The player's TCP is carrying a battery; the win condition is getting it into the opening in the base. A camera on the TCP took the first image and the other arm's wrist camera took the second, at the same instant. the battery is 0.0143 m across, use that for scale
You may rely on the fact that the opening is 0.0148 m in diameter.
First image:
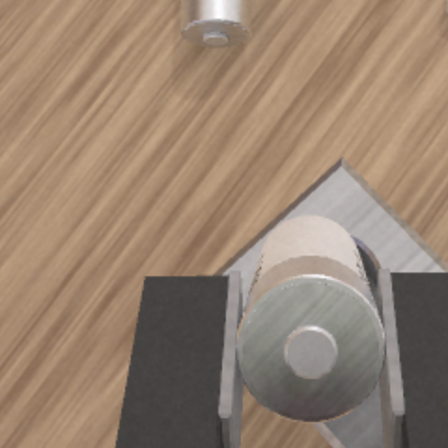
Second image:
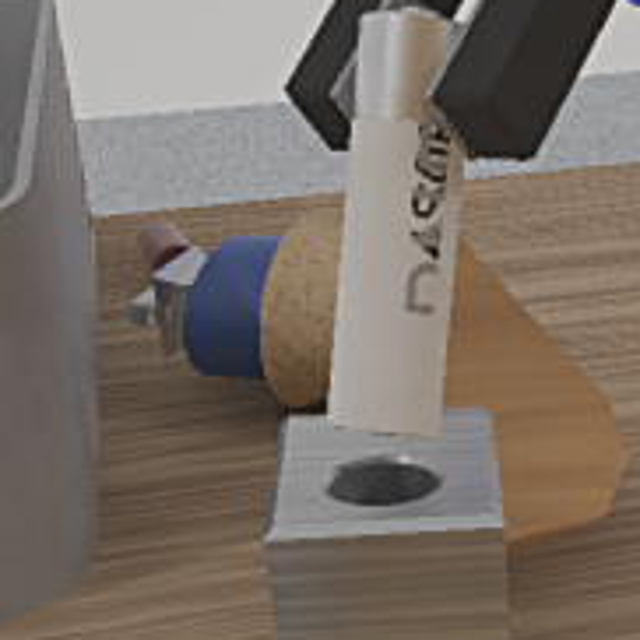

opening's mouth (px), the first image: x=329, y=284
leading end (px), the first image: x=309, y=265
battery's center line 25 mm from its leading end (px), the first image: x=310, y=299
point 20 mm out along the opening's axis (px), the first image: x=317, y=258
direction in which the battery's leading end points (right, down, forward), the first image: [-0.01, -0.05, 1.00]
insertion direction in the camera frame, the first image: [0.09, 0.29, 0.95]
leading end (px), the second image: x=382, y=430
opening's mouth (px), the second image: x=383, y=480
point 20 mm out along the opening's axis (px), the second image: x=370, y=335
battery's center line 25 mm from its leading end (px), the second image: x=400, y=231
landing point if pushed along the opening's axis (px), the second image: x=387, y=487
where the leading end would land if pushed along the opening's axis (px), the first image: x=314, y=275
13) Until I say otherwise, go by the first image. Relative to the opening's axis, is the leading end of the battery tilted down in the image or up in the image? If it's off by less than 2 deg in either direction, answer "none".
up
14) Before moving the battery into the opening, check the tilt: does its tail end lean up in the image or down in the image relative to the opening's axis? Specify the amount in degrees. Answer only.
20 deg down
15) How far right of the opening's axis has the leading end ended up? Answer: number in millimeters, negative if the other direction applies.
-2.1
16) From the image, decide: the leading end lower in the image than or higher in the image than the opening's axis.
higher
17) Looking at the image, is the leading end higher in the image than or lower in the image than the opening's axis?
higher
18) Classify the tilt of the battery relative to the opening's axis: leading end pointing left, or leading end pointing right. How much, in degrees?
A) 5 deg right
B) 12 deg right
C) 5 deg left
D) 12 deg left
C
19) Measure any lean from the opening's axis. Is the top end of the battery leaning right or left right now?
Right
